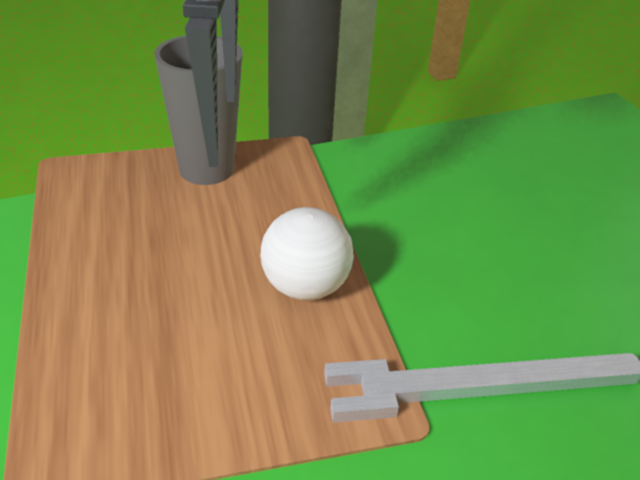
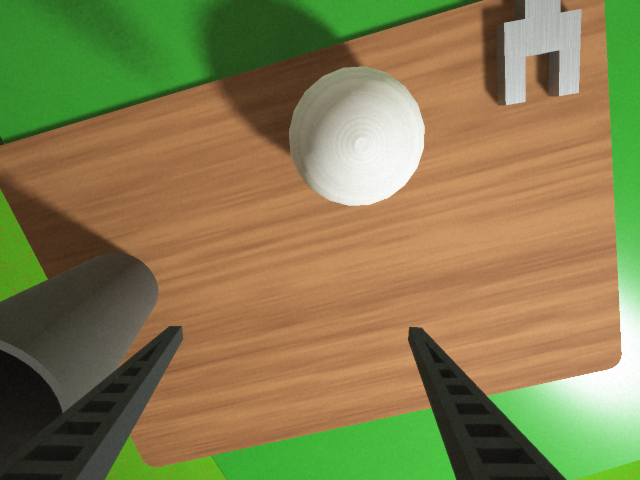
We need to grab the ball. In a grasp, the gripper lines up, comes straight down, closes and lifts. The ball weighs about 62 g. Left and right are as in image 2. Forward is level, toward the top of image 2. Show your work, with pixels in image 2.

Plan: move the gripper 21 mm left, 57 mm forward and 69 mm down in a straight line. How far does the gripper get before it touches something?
Path of the gripper's tip: (295, 333) to (254, 131)
Height above the table: 101 mm to 32 mm
After 62 mm, a finger hits the ball at (357, 177).
Answer: About 62 mm
